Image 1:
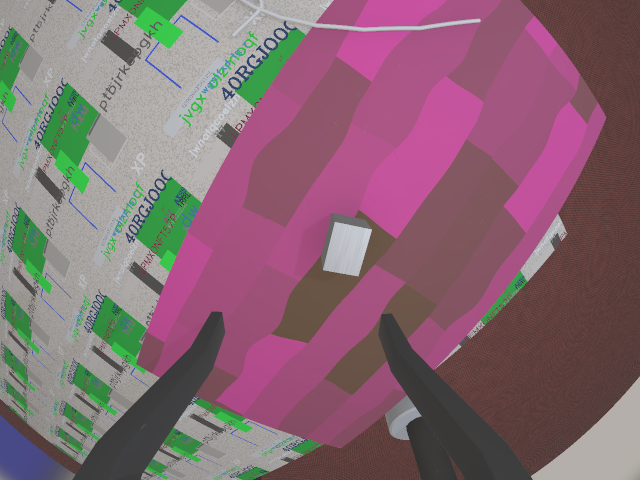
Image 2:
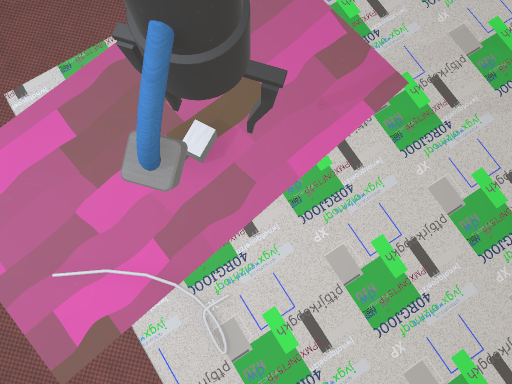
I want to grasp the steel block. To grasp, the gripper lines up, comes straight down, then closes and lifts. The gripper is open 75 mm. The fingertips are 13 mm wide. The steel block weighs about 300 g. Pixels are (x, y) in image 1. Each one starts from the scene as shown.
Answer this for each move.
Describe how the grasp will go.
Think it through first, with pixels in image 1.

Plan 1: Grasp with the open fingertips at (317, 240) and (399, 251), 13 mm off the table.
Way in: clear.
The fingers overlap it by 16 mm from their tips.
Width at the pads: 31 mm
Once gripped, the pads press on it head-on.
Weight: about 300 g
Center of mass: (344, 244), 1 mm horizontally from the middle of where it's gripped
The pads can hold that.
Answer: It's held firmly, and lifts cleanly.

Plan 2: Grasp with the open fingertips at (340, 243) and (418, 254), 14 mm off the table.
Way in: a finger hits the steel block at (335, 256).
Answer: A finger hits the steel block on the way in.

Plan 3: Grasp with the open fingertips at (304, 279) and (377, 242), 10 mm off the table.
Way in: clear.
The fingers overlap it by 19 mm from their tips.
They meet a corner or a slope.
That's too steep for friction to hold.
Answer: It slips out as the fingers close.

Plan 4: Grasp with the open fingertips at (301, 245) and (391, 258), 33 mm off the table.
Way in: clear.
Between the pads: nothing. They close 5 mm short of it.
Answer: The fingers miss it, and close on air.

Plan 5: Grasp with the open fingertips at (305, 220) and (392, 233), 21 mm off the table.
Way in: clear.
The fingers overlap it by 8 mm from their tips.
Width at the pads: 31 mm
Once gripped, the pads press on it head-on.
Weight: about 300 g
Center of mass: (344, 244), 18 mm horizontally from the middle of where it's gripped
The pads can hold that.
Answer: It's held firmly, and lifts cleanly.

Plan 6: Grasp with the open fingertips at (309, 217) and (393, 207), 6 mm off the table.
Way in: clear.
The fingers overlap it by 23 mm from their tips.
They meet a corner or a slope.
That's too steep for friction to hold.
Answer: It slips out as the fingers close.

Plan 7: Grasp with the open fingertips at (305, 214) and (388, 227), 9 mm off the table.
Way in: clear.
The fingers overlap it by 20 mm from their tips.
Width at the pads: 31 mm
Once gripped, the pads press on it head-on.
Weight: about 300 g
Center of mass: (344, 244), 19 mm horizontally from the middle of where it's gripped
The pads can hold that.
Answer: It's held firmly, and lifts cleanly.

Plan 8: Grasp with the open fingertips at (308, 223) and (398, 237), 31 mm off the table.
Way in: clear.
Between the pads: nothing. They close 3 mm short of it.
Answer: The fingers miss it, and close on air.
